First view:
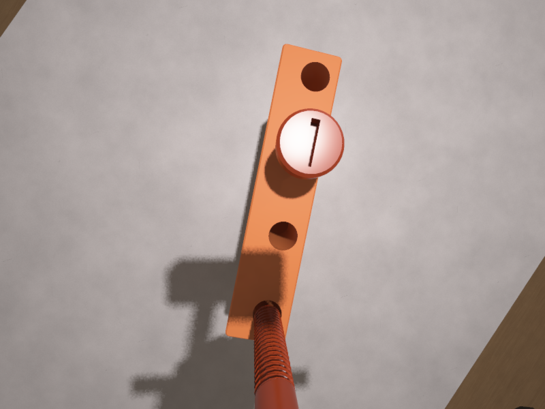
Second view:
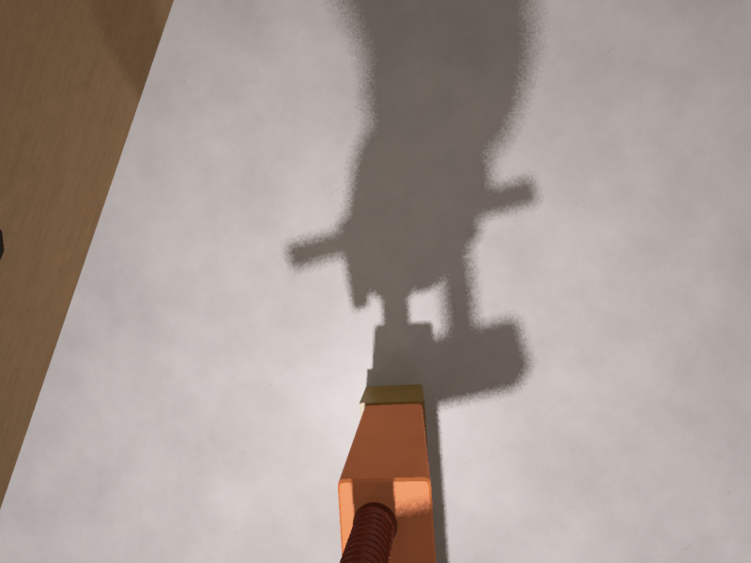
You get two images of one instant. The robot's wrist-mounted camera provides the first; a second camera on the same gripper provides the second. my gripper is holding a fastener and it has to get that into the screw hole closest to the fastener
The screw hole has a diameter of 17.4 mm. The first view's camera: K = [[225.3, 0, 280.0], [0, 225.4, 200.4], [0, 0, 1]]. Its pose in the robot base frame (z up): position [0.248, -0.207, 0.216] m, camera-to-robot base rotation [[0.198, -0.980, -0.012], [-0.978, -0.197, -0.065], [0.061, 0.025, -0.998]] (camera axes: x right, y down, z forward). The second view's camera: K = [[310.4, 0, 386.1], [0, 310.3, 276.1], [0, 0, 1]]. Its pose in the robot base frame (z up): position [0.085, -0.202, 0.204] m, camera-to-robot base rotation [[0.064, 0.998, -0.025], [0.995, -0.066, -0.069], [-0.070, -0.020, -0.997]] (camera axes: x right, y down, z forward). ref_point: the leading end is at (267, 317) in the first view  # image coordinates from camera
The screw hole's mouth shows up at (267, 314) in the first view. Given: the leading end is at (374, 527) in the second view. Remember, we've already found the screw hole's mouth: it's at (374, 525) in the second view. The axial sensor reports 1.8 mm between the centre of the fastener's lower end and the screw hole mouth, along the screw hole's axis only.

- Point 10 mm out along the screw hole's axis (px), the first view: (267, 324)
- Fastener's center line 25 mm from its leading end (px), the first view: (270, 349)
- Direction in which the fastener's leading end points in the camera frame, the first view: [-0.12, -0.11, 0.99]
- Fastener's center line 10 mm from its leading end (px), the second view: (368, 547)
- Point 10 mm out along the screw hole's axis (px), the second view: (371, 547)
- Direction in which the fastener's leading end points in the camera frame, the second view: [0.15, 0.08, 0.99]
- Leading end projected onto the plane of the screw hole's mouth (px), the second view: (374, 523)
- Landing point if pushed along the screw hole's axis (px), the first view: (267, 315)

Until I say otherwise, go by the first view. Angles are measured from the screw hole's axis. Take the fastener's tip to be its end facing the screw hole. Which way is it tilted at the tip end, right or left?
left

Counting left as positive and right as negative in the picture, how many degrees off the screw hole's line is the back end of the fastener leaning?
-3°

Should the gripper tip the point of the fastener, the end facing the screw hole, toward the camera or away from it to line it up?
Away from it
